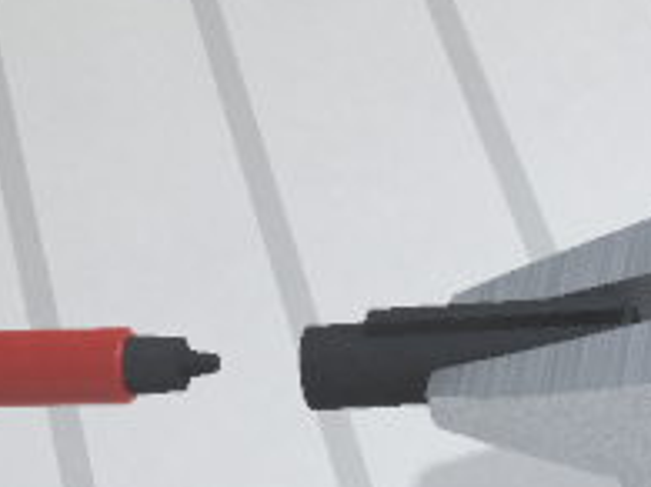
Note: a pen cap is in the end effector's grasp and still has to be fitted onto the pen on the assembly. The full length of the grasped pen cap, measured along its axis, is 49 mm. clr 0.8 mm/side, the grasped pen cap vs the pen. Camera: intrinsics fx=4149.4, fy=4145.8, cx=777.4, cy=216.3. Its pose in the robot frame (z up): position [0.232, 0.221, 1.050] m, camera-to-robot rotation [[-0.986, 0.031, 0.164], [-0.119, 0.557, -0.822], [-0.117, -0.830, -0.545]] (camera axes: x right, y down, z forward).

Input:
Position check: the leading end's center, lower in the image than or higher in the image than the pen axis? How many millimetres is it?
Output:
Lower, 1.1 mm
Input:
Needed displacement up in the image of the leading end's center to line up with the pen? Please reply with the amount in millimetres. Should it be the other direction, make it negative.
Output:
1.1
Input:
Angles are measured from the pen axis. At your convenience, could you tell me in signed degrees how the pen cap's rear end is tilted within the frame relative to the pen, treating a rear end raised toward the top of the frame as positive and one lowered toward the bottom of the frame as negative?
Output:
+2°
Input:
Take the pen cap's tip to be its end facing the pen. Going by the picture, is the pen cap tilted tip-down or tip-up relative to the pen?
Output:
tip-down
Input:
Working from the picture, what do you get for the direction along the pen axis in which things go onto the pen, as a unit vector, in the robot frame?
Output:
[1.00, 0.00, 0.00]
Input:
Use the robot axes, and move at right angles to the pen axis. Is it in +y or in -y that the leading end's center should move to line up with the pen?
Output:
-y
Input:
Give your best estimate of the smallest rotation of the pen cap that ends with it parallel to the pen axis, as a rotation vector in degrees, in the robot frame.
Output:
[0, 0, -3]
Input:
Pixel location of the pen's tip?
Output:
(217, 363)
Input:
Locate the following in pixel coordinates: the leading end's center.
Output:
(309, 368)
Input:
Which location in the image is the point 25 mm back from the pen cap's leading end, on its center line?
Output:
(476, 358)
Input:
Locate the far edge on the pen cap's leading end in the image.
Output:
(319, 368)
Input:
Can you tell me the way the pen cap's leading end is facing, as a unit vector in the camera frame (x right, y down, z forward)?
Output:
[-0.99, 0.06, 0.12]
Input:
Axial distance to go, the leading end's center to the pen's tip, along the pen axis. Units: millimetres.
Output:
15.4 mm
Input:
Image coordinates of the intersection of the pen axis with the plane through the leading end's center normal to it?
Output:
(318, 360)
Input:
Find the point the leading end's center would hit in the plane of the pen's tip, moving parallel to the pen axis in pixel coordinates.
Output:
(207, 370)
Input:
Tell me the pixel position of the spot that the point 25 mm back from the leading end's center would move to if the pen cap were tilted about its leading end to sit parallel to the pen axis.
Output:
(474, 364)
